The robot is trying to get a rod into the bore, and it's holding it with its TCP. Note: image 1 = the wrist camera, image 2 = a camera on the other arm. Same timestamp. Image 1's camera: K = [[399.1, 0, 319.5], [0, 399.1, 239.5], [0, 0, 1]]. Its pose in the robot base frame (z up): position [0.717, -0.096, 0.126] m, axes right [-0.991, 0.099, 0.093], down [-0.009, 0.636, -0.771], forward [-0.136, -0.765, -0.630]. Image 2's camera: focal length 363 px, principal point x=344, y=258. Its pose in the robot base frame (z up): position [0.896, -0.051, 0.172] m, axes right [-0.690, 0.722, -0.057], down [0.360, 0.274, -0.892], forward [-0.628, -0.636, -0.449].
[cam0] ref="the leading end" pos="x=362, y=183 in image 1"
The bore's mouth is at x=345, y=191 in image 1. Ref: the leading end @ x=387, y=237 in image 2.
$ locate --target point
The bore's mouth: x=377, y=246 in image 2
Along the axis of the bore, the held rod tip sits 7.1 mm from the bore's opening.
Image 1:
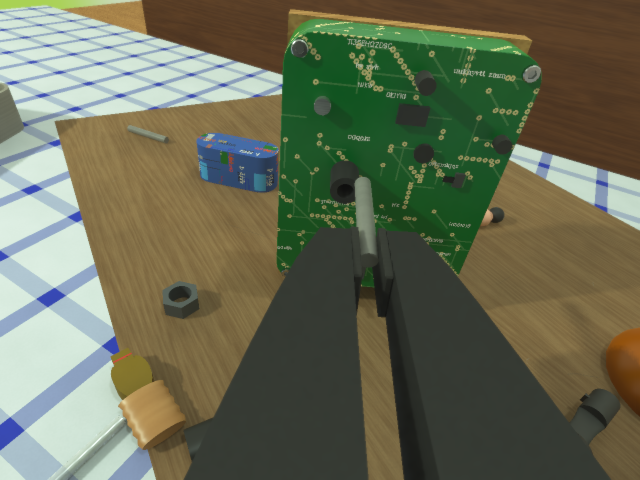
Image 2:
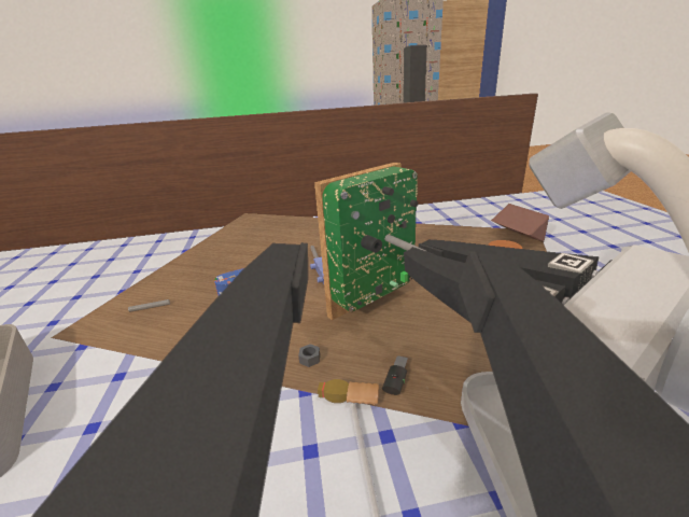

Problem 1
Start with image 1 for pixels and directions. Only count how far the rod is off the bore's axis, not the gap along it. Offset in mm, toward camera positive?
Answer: 7 mm
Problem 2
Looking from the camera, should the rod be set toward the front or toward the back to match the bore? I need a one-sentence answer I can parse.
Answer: It should be set toward the back.
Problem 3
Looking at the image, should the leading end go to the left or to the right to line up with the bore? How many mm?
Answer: left, 7 mm
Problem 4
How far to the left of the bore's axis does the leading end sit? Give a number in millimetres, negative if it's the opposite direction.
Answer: -7
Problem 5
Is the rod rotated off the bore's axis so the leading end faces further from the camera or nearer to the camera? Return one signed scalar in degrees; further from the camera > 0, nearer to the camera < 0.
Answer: -2.1
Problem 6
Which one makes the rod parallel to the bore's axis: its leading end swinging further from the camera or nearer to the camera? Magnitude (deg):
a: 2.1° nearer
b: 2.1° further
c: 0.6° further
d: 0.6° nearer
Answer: b
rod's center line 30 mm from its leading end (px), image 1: x=366, y=239
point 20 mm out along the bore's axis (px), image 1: x=345, y=222
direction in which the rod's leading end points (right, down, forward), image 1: [0.04, -0.66, 0.75]
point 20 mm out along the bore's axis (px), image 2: x=394, y=253
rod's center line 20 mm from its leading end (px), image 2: x=406, y=246
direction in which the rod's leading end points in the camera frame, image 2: [-0.62, -0.35, 0.70]
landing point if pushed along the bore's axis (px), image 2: x=381, y=235
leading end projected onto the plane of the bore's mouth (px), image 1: x=361, y=173
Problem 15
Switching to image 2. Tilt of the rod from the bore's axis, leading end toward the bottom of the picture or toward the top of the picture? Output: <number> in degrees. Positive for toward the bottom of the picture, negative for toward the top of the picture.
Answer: -1.8
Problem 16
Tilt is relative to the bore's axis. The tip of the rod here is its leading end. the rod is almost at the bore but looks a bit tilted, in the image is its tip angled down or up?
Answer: its tip is angled up.
